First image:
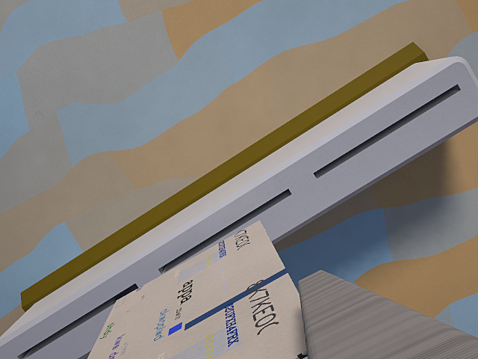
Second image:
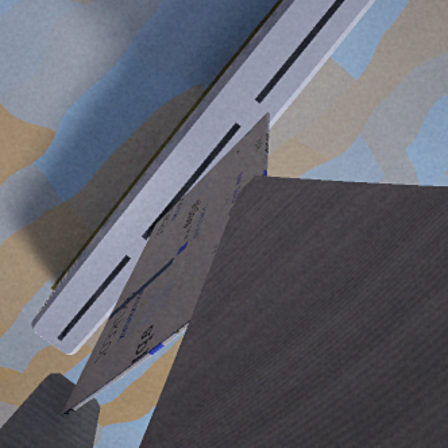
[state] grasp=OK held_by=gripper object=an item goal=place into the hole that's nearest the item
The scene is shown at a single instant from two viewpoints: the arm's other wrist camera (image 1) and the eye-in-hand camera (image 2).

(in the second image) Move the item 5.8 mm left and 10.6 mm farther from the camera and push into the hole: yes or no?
No. Tilt the item's tail end 3° right and 6° closer to the camera, pivoting on its tip. Turn it 4° counterclockwise, as seen from its tail end. Then make that move, and slide it straight in.
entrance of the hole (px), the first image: [223, 232]
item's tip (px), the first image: [188, 261]
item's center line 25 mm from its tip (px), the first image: [185, 287]
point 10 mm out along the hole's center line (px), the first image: [221, 241]
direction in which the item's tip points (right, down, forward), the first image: [-0.07, -0.12, 0.99]
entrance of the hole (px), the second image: [189, 184]
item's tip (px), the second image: [210, 171]
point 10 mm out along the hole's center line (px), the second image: [186, 193]
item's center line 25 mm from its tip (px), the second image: [198, 204]
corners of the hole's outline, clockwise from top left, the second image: [235, 122], [241, 126], [146, 240], [141, 236]
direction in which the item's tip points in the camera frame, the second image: [0.11, -0.27, 0.96]
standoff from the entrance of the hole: 13.9 mm
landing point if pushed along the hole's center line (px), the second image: [212, 160]
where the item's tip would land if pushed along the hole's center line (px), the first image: [194, 247]

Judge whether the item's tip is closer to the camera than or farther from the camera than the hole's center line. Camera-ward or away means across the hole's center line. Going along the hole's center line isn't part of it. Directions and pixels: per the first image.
farther

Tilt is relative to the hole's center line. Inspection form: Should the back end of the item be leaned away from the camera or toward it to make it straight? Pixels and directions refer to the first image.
The back end should be leaned 5° away from the camera.

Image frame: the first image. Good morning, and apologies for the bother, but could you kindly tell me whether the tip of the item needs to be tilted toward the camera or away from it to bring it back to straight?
Toward
